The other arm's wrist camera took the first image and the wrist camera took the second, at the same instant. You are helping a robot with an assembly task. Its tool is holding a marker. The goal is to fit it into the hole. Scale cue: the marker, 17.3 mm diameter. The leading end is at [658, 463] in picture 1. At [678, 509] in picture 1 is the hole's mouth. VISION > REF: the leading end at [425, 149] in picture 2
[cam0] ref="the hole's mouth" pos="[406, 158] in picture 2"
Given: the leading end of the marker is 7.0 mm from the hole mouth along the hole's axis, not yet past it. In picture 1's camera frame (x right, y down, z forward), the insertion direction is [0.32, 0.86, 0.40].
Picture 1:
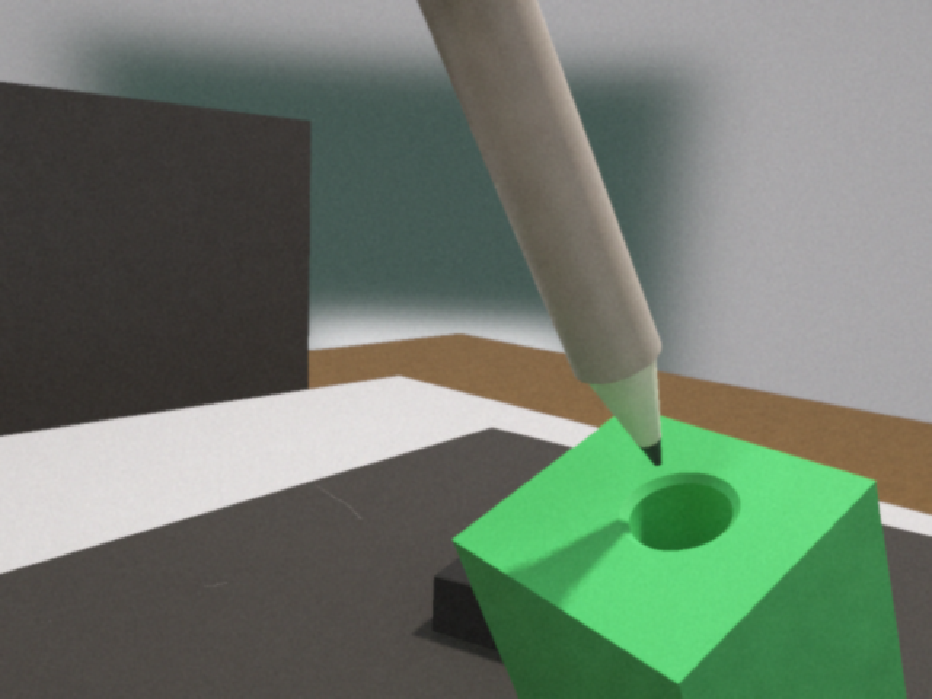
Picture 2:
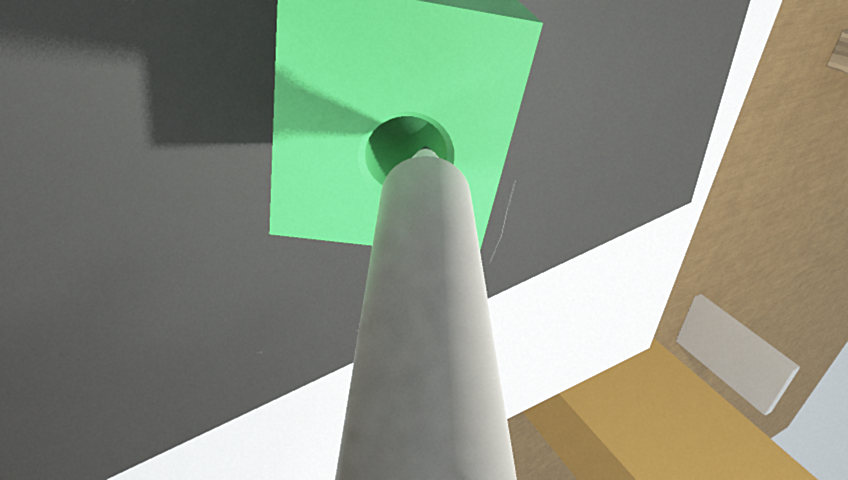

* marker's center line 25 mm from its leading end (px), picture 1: [618, 362]
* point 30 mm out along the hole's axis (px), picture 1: [643, 381]
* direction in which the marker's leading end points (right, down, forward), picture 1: [0.40, 0.83, 0.40]
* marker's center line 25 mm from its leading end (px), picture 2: [425, 196]
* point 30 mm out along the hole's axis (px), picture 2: [412, 220]
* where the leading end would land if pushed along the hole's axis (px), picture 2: [423, 137]
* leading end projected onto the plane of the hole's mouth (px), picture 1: [665, 491]
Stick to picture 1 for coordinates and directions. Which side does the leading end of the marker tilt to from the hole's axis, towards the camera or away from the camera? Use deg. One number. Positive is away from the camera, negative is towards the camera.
1
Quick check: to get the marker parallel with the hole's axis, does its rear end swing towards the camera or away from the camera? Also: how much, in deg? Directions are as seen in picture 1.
1 degree away
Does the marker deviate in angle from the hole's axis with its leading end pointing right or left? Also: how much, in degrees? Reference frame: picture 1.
5 degrees right
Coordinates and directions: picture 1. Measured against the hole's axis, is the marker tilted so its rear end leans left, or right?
left
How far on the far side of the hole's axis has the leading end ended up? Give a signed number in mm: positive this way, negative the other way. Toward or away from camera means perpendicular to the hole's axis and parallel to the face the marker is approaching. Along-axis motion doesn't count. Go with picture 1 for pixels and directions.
6.6
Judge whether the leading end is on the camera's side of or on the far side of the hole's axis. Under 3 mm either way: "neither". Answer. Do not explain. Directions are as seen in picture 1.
far side
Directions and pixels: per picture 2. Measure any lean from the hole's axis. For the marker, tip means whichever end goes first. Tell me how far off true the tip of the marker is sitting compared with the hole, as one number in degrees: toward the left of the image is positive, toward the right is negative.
-4°
